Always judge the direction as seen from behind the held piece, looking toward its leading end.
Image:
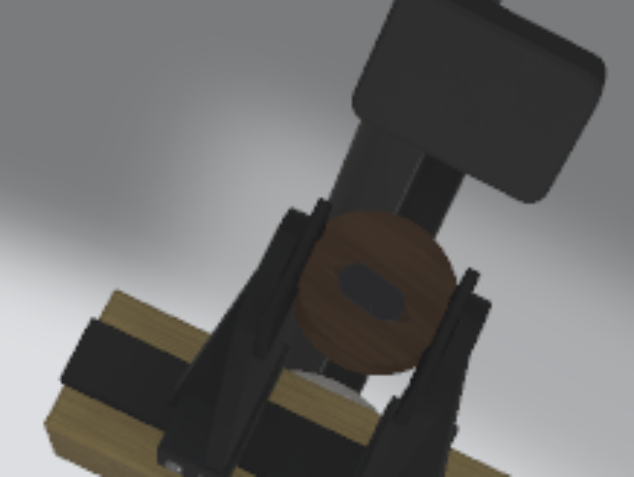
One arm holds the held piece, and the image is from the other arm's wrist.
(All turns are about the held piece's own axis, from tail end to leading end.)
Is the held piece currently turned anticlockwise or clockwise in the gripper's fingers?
Anticlockwise

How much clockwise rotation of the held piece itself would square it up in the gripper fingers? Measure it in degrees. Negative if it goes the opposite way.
11
